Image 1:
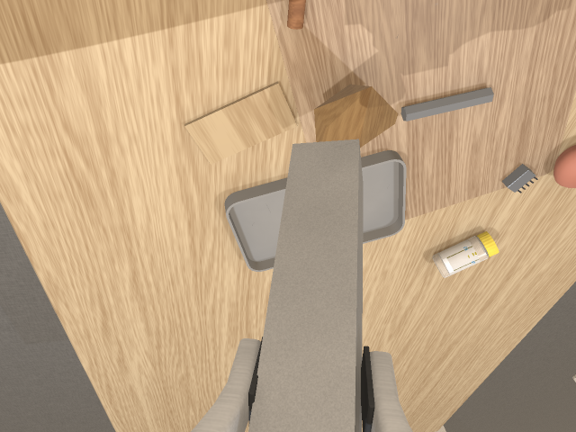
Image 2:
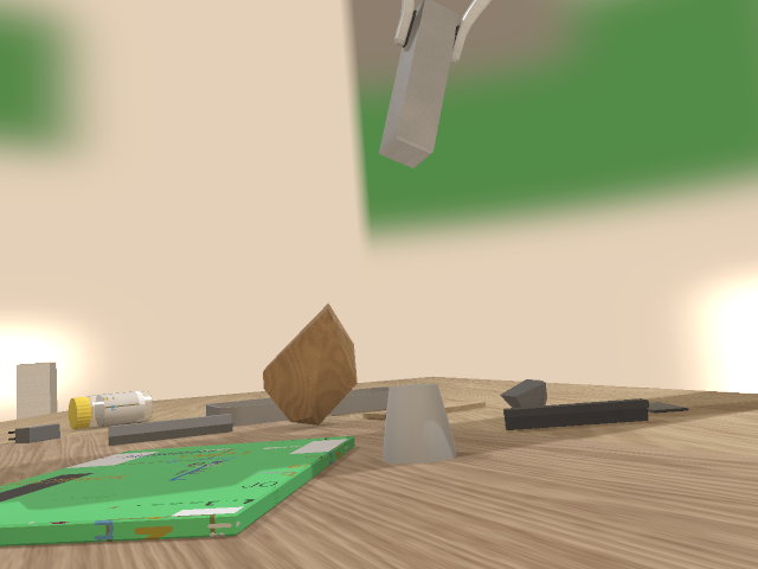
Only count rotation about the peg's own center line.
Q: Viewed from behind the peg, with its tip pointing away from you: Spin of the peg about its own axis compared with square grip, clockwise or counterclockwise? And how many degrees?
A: counterclockwise, 10.0°
